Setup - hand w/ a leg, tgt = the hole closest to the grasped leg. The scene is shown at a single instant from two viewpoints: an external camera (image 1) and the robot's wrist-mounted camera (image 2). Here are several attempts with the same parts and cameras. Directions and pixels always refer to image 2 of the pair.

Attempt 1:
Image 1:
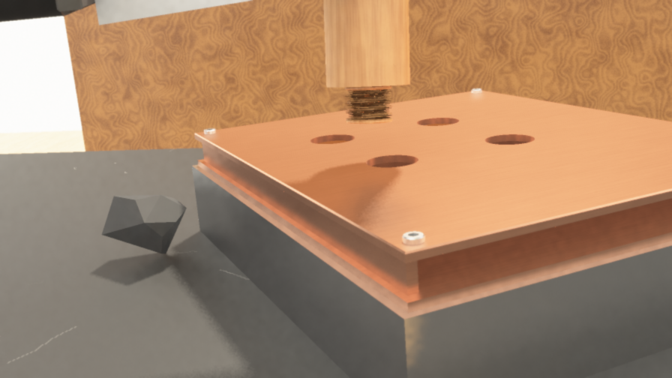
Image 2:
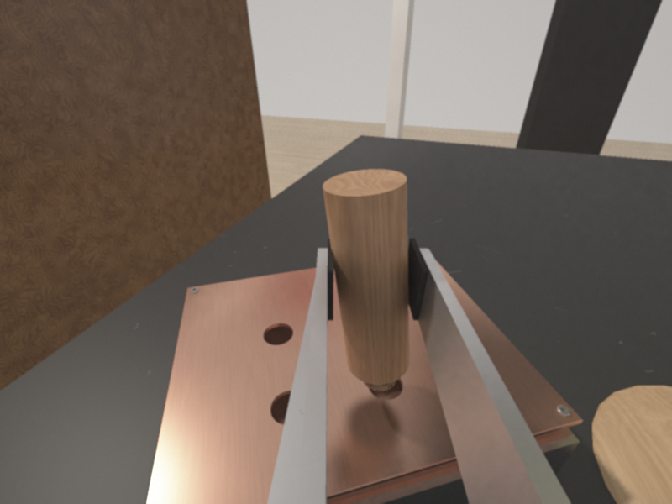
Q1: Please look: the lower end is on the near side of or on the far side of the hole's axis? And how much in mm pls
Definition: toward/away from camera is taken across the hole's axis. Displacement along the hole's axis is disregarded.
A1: 6.7 mm to the near side
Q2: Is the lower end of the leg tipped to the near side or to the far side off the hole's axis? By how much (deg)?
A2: 2 degrees to the near side
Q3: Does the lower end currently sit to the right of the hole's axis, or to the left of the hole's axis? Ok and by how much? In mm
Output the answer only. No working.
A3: 2.9 mm left
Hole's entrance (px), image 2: [385, 384]
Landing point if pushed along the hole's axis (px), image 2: [377, 395]

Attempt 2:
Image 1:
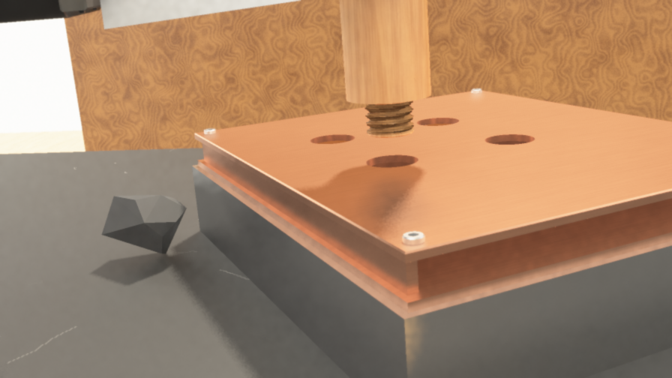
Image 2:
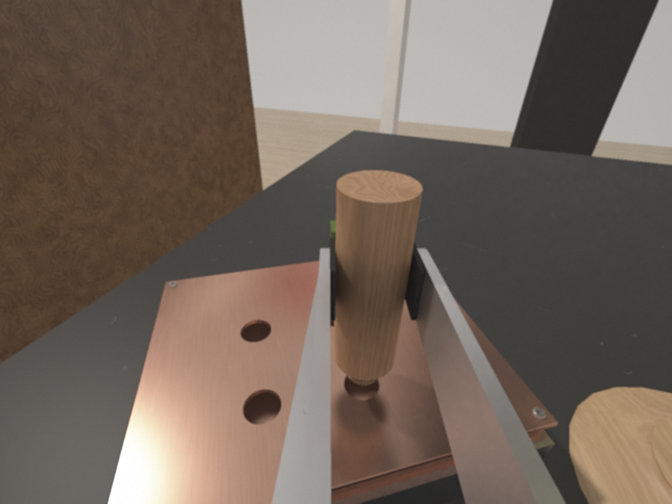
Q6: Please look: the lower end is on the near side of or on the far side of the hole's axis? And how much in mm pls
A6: 0.0 mm
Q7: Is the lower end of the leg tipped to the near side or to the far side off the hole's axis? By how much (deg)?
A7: 0 degrees
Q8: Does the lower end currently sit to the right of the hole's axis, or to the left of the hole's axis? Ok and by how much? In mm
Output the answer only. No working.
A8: 0.0 mm
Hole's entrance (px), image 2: [361, 383]
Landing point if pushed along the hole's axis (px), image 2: [361, 383]

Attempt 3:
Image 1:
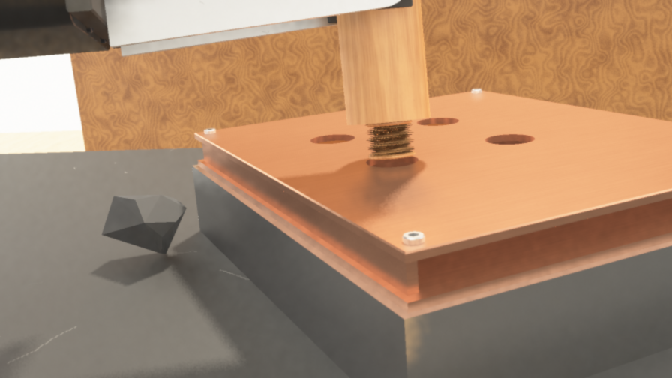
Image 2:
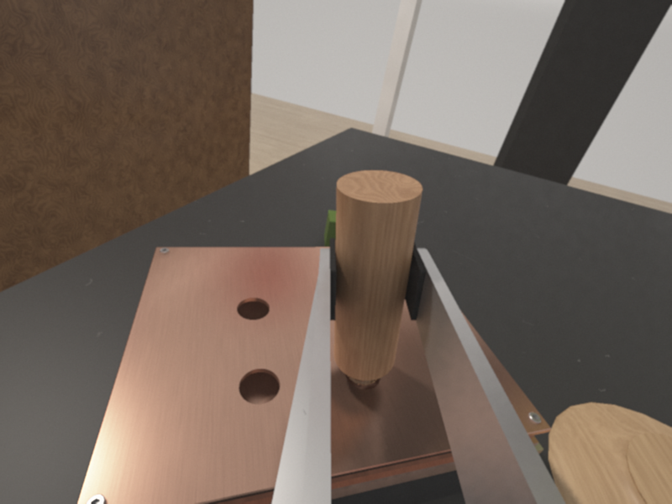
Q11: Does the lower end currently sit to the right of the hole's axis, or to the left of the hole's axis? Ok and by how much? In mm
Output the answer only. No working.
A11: 0.2 mm left
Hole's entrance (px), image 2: [362, 373]
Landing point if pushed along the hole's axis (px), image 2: [362, 373]

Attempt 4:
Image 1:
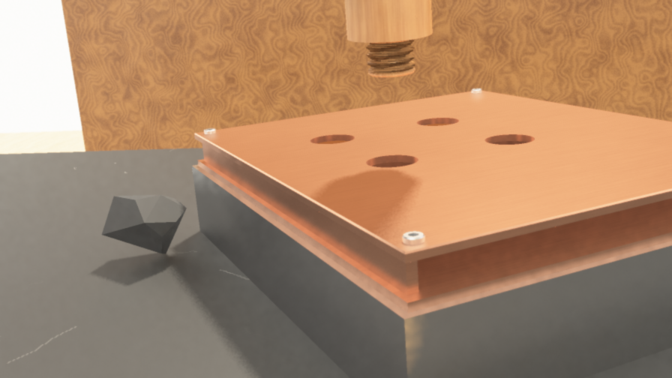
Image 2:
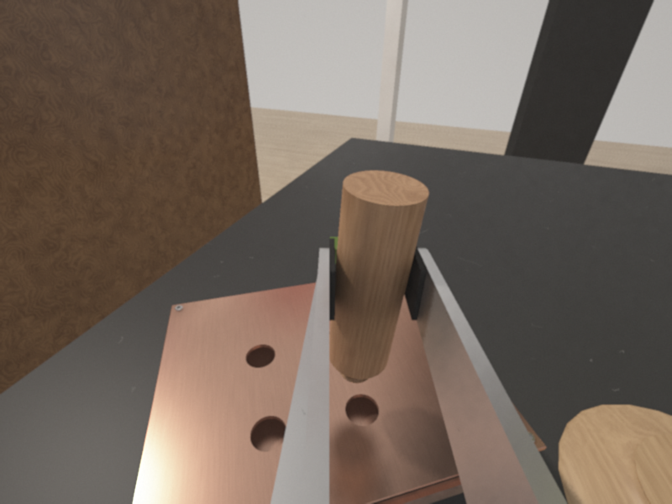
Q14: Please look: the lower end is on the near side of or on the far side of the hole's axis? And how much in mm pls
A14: 2.0 mm to the far side
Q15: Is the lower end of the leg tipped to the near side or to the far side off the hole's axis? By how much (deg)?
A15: 0 degrees
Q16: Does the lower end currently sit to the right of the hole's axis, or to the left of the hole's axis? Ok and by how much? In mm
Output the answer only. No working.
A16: 4.9 mm left
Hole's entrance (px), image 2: [362, 409]
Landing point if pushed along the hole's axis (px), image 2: [352, 404]

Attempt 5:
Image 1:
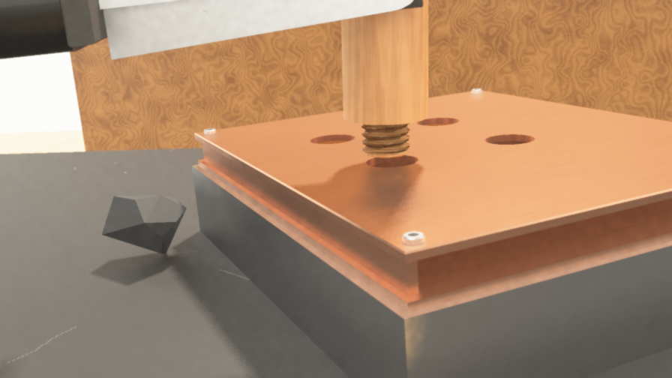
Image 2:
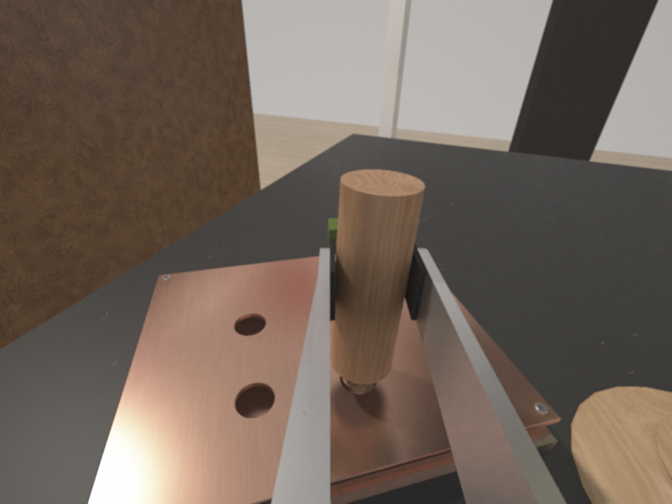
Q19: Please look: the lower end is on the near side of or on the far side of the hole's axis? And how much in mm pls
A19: 1.9 mm to the near side
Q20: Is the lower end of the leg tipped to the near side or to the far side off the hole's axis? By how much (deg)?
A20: 3 degrees to the near side
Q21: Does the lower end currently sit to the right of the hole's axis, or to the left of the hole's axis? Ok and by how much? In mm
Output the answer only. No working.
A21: 0.3 mm right
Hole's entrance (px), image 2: [358, 377]
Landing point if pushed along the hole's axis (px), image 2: [358, 381]

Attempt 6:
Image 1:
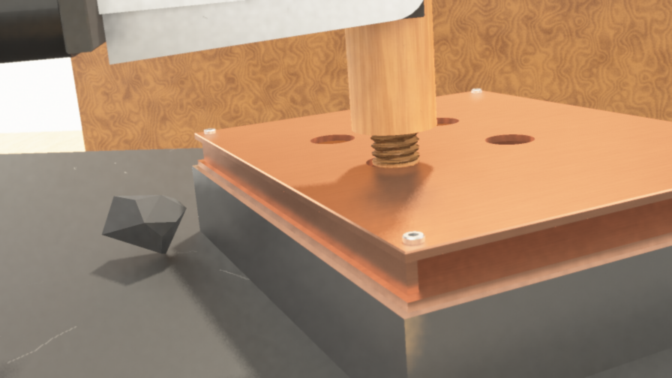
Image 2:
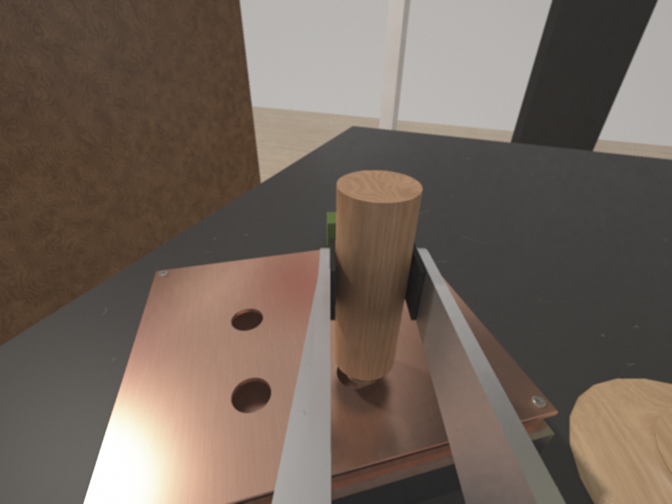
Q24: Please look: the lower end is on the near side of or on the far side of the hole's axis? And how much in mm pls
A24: 0.9 mm to the far side
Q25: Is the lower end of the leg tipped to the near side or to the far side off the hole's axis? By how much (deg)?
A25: 0 degrees
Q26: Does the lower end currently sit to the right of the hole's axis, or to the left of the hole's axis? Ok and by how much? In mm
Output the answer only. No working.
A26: 3.6 mm right
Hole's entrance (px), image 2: [354, 372]
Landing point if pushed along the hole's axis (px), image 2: [362, 371]
